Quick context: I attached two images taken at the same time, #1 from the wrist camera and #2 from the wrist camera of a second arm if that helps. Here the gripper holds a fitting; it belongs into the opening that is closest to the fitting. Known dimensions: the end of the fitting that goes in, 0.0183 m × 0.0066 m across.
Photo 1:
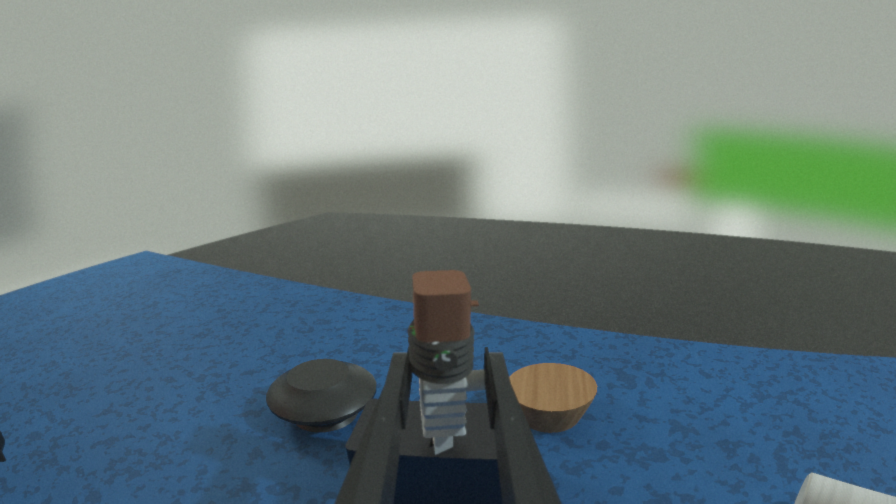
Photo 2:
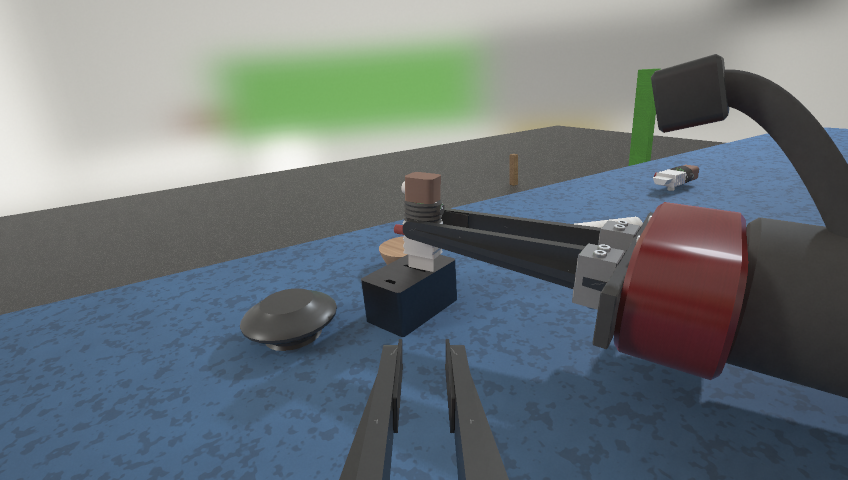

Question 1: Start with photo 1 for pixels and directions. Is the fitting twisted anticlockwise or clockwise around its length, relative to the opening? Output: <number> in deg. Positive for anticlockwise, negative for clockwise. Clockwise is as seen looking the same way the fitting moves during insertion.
+13
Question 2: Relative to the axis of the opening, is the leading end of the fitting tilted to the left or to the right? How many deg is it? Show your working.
Leading end at x=441, y=437
50 mm back along its center line: x=440, y=316
If it were straight, that would be at x=434, y=312
The difference has a component of 6.3 px to the right
At about 3.22 px/mm, that's 6.3 / 3.22 = 2.0 mm
Its top leans asin(2.0 / 50) = 2° that way, so its leading end points to the left
Answer: 2° left
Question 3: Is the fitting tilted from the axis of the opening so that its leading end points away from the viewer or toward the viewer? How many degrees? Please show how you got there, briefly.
If it were straight, the fitting would be seen about 51° from end-on
It's seen about 48° from end-on
Its top leans 51 - 48 = 3° toward the viewer, so its leading end points away from the viewer
Answer: 3° away
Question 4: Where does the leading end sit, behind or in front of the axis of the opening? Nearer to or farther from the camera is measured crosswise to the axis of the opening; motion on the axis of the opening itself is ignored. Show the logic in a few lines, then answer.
Photo 1: leading end at x=441, y=437, opening at x=443, y=431
Photo 2: leading end at x=423, y=267, opening at x=417, y=266
Let g be the gap along the axis, d the offset away from photo 1's camera, and s the offset to the right in photo 1
s ≈ -0.6 mm
In photo 1 it looks -2.5 mm out along the axis: 0.79 g + 0.62 d = -2.5
In photo 2 it looks 3.6 mm across the axis (right is positive): -0.83 d + 0.55 s = 3.6
Solving: g = 0.6 mm, d = -4.7 mm
Answer: In front
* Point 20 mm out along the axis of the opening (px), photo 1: x=440, y=386
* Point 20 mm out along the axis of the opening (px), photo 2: x=415, y=238
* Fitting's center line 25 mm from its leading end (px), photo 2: x=422, y=231
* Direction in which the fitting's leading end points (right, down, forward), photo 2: [0.00, 0.93, 0.36]
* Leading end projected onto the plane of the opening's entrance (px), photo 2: x=423, y=268
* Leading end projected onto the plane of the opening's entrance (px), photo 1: x=442, y=439
